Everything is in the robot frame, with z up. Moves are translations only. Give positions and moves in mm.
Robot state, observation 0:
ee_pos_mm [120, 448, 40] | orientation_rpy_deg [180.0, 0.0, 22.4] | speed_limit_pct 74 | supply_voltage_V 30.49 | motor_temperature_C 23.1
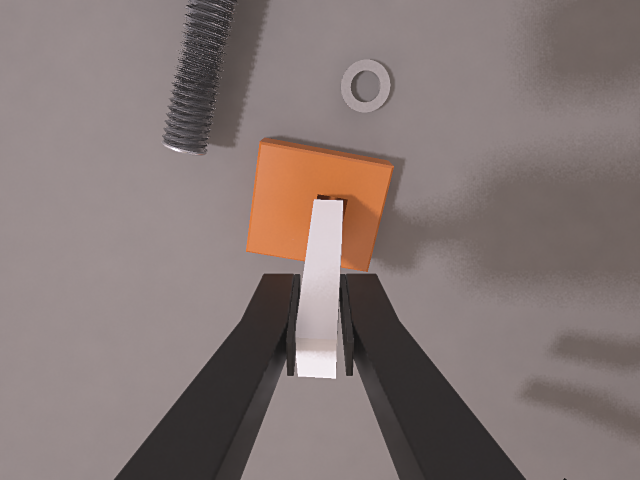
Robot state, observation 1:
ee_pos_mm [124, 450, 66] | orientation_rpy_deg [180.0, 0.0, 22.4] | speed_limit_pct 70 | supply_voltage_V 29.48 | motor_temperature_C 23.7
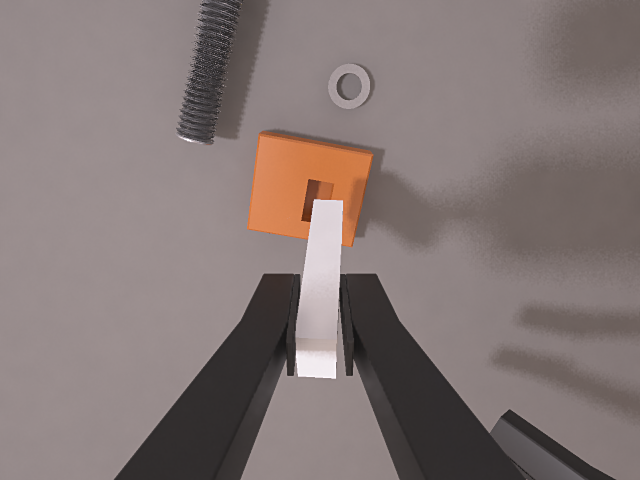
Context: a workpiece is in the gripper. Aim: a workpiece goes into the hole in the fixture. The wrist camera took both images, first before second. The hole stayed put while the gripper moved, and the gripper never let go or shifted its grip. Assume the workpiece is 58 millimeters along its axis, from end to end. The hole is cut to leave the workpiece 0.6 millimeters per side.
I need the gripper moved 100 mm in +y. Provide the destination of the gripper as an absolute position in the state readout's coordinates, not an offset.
[124, 550, 66]

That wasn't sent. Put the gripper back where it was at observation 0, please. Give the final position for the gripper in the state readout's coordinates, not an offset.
[120, 448, 40]
